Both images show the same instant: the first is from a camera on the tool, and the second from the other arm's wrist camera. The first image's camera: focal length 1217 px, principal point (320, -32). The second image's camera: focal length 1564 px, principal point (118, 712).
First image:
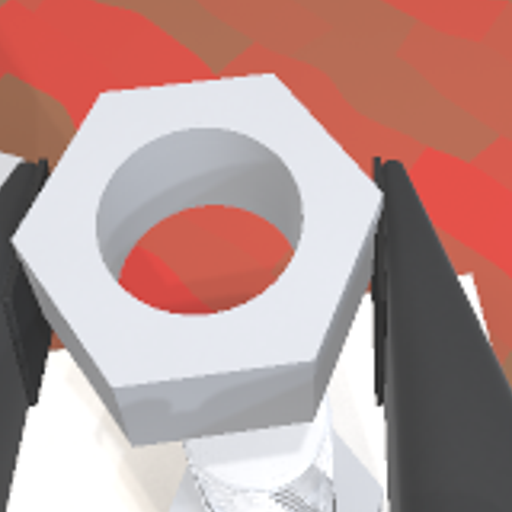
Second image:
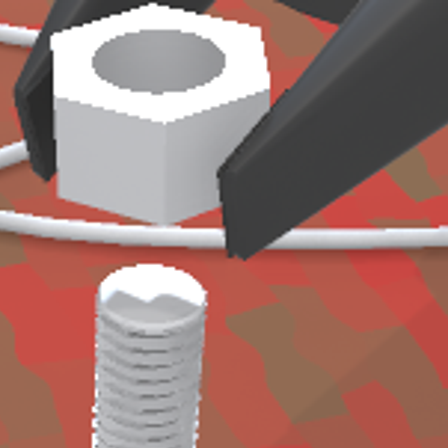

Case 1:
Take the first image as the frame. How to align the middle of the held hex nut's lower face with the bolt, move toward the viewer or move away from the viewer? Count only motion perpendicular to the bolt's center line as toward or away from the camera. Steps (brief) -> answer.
The first image: lower end at (210, 288), bolt at (254, 410)
The second image: lower end at (158, 164), bolt at (151, 293)
Let g be the gap along the axis, d the offset away from the first image's camera, and s the offset to the right in the first image
s ≈ -2.2 mm
In the first image it looks 13.4 mm out along the axis: 0.29 g + 0.96 d + 0.02 s = 13.4
In the second image it looks 20.0 mm out along the axis: 0.84 g - 0.51 d + 0.19 s = 20.0
Solving: g = 27.7 mm, d = 5.6 mm
Answer: toward

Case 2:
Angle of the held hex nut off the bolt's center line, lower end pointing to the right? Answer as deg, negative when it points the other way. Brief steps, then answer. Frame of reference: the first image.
Lower end at (210, 288)
10 mm back along its center line: (204, 248)
If it were straight, that would be at (202, 252)
The difference has a component of 3.0 px to the right
At about 9.73 px/mm, that's 3.0 / 9.73 = 0.3 mm
Its top leans asin(0.3 / 10) = 2° that way, so its lower end points to the left
Answer: -2
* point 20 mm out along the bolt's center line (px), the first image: (244, 357)
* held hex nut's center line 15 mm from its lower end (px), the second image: (158, 73)
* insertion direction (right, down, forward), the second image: [-0.03, 0.67, 0.74]
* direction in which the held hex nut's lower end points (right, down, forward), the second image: [0.02, 0.65, 0.76]
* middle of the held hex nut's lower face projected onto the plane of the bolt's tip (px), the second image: (151, 313)
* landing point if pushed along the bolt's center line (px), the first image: (228, 370)

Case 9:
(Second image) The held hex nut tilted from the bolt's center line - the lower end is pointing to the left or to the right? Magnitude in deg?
right, 2 deg

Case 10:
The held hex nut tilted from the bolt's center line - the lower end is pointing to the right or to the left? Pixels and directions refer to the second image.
right

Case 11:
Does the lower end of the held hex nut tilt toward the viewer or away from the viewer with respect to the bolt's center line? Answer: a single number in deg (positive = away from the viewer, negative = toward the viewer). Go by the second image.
1
